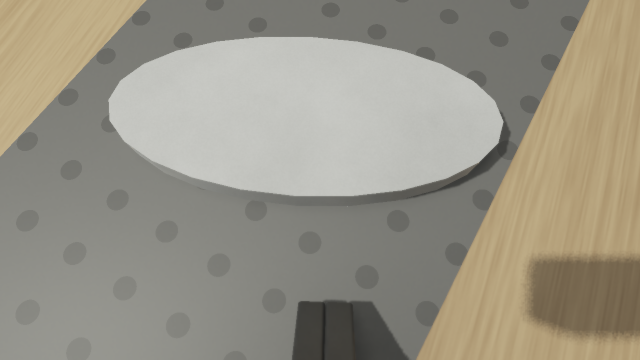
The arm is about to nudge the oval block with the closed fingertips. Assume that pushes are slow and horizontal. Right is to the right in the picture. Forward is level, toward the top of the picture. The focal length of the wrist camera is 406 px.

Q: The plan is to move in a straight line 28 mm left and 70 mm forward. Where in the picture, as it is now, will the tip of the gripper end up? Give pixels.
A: (259, 146)

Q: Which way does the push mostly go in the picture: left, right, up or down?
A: up

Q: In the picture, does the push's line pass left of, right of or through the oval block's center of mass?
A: Left of it

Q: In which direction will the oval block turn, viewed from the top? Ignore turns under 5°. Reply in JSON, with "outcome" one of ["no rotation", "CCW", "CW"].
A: {"outcome": "CW"}

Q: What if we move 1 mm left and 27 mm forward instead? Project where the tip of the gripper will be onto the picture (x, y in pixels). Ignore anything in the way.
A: (323, 244)
